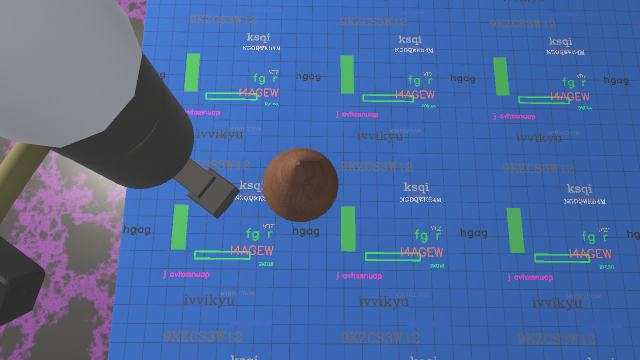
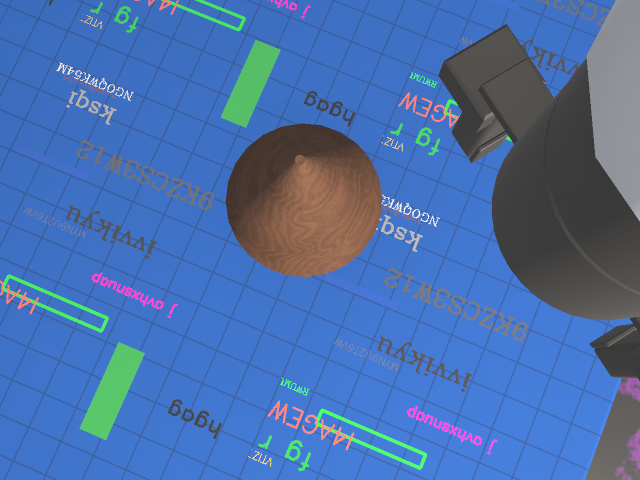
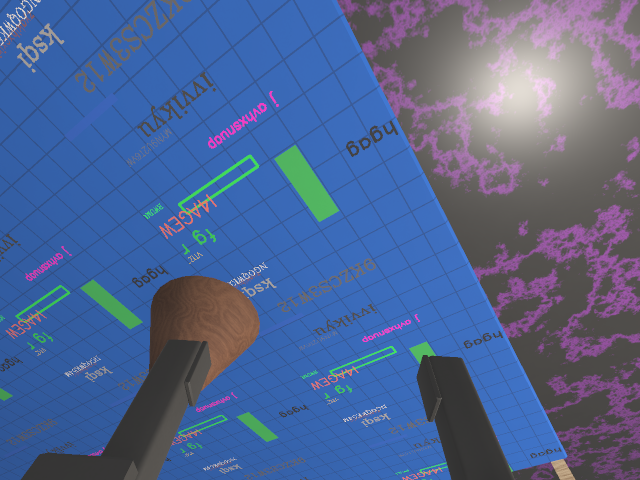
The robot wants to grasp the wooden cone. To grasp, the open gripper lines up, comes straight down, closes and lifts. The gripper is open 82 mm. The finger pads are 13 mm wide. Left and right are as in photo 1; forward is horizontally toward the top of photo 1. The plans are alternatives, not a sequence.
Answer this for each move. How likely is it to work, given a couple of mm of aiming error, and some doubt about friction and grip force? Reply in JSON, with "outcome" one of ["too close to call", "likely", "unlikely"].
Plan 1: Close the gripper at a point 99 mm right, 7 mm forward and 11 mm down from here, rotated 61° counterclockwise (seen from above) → {"outcome": "too close to call"}
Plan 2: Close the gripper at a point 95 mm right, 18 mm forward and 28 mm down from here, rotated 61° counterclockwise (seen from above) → {"outcome": "unlikely"}
